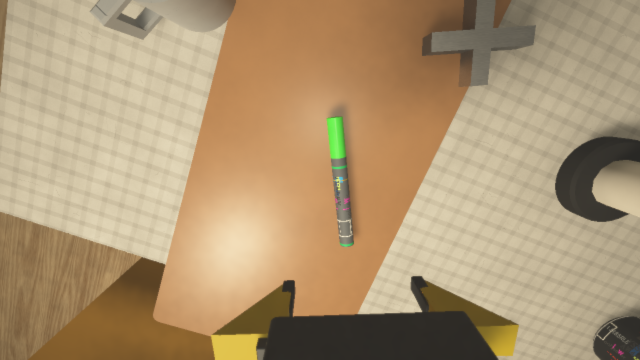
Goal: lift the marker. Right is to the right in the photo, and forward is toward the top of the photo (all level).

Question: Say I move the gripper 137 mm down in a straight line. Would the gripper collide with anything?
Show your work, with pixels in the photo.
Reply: Path of the gripper's tip: (352, 284) to (336, 202)
Height above the table: 149 mm to 12 mm
Nothing is in the way.
Answer: No
